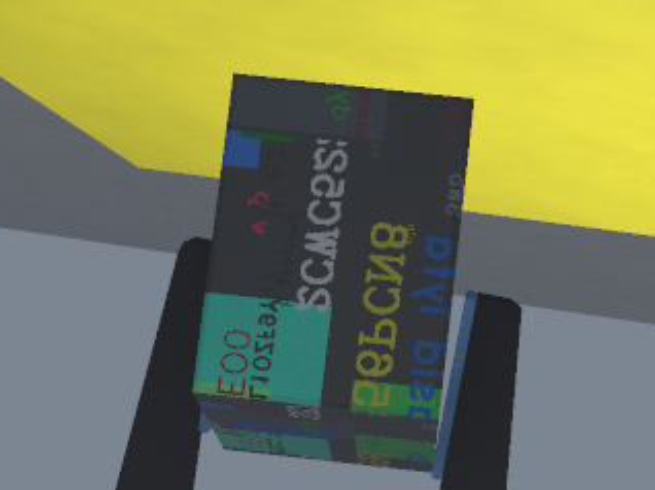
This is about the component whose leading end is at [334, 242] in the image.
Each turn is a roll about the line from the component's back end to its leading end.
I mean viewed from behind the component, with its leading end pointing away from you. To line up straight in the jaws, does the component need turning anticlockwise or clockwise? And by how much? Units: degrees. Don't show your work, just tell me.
5° anticlockwise

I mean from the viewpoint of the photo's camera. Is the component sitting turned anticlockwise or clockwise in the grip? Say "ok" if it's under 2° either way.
Anticlockwise
